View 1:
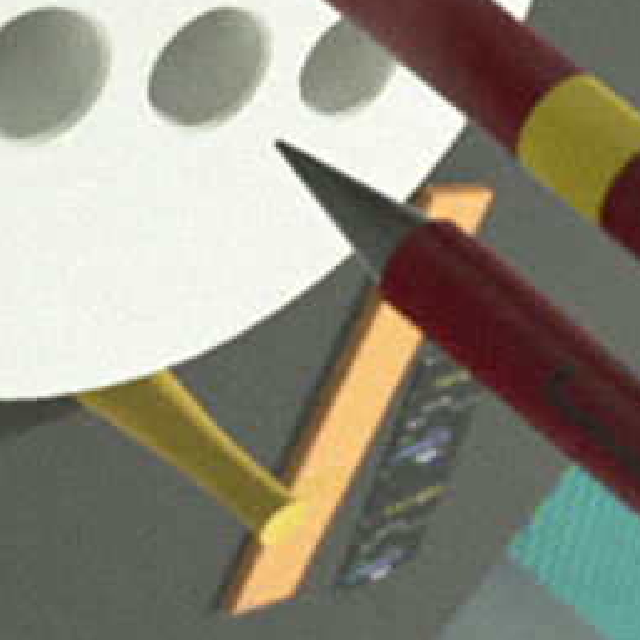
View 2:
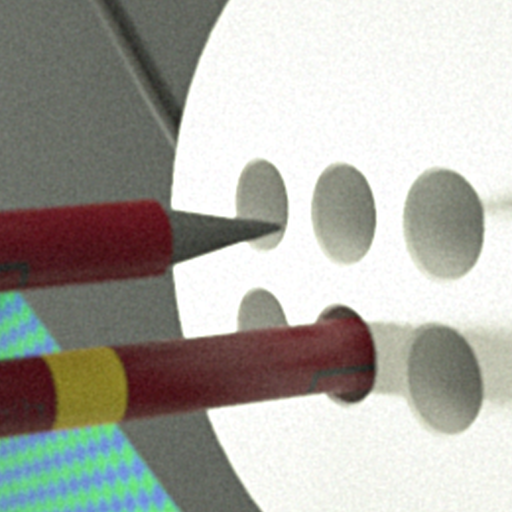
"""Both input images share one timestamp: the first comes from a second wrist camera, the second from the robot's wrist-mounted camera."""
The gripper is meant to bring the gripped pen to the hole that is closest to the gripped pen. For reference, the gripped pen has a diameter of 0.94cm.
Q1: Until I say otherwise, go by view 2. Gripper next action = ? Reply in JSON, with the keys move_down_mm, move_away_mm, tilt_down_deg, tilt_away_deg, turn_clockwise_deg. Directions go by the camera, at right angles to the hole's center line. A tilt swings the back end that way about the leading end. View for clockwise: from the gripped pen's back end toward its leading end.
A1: {"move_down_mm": -0.9, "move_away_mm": 2.7, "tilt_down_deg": 0, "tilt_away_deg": 0, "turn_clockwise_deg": 0}
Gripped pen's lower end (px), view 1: (277, 142)
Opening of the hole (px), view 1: (211, 71)
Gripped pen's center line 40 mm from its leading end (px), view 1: (612, 423)
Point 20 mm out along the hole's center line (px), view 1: (370, 205)
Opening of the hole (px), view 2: (342, 214)
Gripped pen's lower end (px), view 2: (279, 227)
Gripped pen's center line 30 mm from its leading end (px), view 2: (53, 247)
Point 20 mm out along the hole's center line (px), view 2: (203, 226)
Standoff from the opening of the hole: 11.1 mm
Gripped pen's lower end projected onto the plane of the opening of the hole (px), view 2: (356, 220)
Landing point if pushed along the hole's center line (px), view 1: (188, 67)
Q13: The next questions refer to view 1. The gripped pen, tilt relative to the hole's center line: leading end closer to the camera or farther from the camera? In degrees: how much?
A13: 0 degrees
